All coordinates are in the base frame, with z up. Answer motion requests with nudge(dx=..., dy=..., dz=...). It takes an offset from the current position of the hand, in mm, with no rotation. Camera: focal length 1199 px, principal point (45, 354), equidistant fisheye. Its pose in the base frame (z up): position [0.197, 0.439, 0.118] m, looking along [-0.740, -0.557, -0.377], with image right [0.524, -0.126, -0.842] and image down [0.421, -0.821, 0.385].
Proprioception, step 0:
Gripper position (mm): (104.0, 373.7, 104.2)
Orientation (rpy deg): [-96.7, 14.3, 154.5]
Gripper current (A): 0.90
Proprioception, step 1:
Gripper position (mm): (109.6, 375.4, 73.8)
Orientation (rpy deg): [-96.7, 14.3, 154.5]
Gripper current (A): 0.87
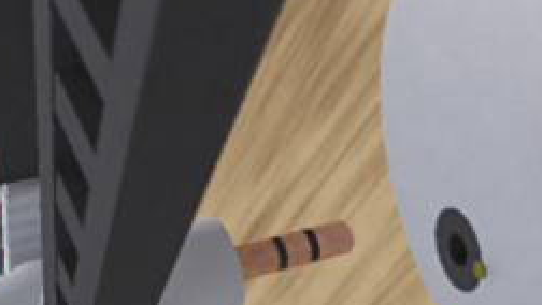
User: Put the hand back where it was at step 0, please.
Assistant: nudge(dx=-5.6, dy=-1.7, dz=30.4)
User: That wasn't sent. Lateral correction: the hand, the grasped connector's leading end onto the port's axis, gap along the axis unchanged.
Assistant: nudge(dx=-2.4, dy=-7.0, dz=-0.7)
